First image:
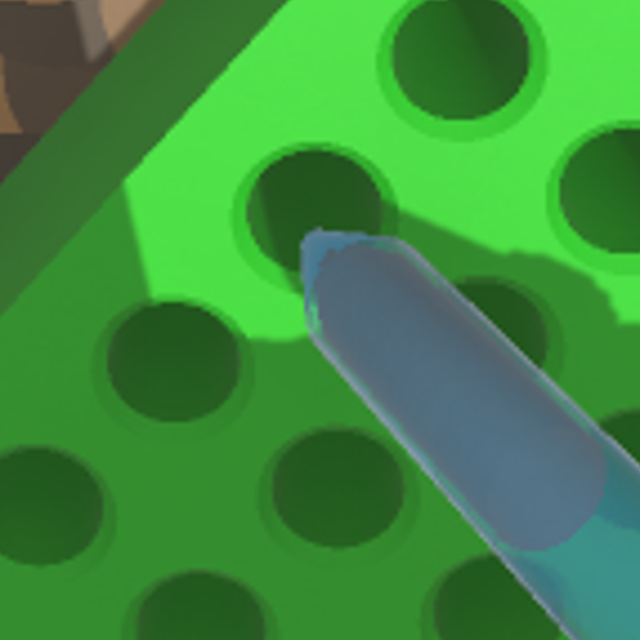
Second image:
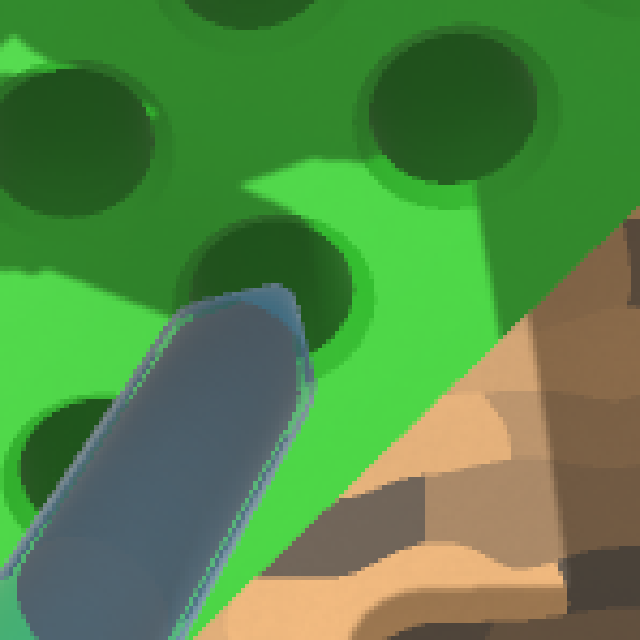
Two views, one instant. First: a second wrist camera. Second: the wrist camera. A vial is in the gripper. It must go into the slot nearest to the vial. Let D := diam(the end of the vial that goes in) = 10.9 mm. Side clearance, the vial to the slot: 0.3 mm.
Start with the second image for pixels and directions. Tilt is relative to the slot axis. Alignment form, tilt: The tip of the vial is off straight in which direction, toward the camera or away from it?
The tip is off straight by 6° away from the camera.
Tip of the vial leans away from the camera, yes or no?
Yes
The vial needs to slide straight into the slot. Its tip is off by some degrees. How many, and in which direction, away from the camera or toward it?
6 degrees, away from the camera.
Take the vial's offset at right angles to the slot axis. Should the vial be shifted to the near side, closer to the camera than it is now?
No
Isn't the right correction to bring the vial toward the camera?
No
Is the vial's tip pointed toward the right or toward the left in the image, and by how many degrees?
Toward the right, 23°
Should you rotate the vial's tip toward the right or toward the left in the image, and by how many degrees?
Toward the left, 23°
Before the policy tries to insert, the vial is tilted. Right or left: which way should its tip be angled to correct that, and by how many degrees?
Left, 23 degrees
